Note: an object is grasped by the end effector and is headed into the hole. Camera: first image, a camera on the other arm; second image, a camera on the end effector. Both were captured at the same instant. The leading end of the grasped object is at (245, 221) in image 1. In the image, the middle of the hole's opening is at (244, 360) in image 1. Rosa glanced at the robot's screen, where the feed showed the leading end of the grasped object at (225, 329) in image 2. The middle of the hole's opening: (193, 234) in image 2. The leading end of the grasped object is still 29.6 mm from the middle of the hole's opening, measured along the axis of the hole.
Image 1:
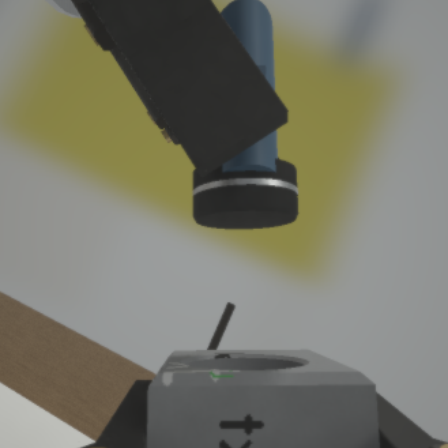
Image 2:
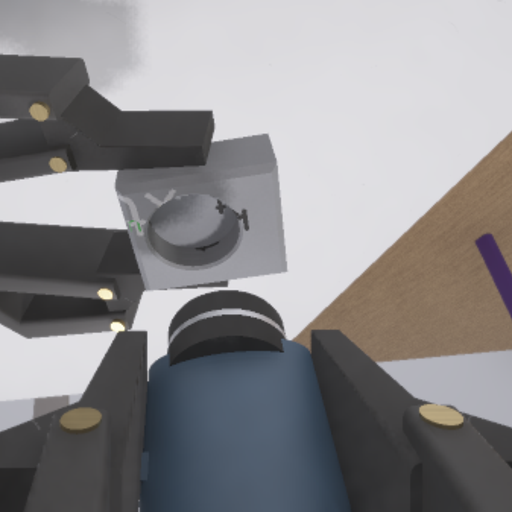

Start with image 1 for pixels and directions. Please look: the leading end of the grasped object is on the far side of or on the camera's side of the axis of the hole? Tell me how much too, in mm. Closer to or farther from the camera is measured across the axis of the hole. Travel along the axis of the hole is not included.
far side, 6 mm

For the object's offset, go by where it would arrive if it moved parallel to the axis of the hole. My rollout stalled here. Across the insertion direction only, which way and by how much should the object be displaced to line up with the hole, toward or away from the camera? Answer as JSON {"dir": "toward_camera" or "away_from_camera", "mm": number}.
{"dir": "toward_camera", "mm": 6}
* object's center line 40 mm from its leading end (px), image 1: (241, 57)
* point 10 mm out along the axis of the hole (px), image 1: (243, 310)
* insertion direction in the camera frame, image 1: [0.00, 0.99, -0.17]
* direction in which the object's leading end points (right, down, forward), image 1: [0.01, 0.99, -0.17]
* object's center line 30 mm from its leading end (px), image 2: (240, 490)
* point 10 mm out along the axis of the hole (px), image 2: (194, 261)
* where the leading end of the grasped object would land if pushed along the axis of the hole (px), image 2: (216, 234)
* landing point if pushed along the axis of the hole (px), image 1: (247, 357)
